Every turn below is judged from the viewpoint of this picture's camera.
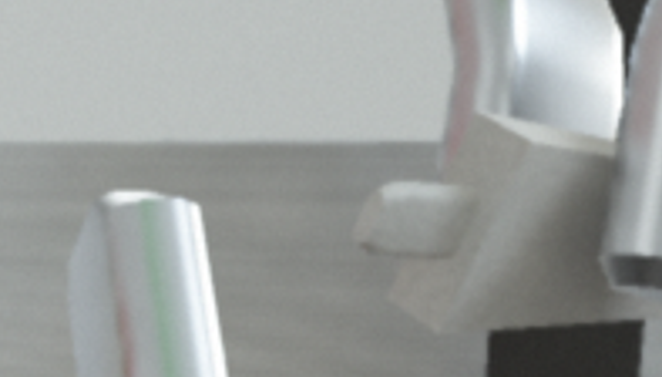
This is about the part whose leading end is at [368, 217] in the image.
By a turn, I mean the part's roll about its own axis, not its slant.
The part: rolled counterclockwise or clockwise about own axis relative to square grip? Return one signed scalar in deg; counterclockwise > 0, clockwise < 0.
-27
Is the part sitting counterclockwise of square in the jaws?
no
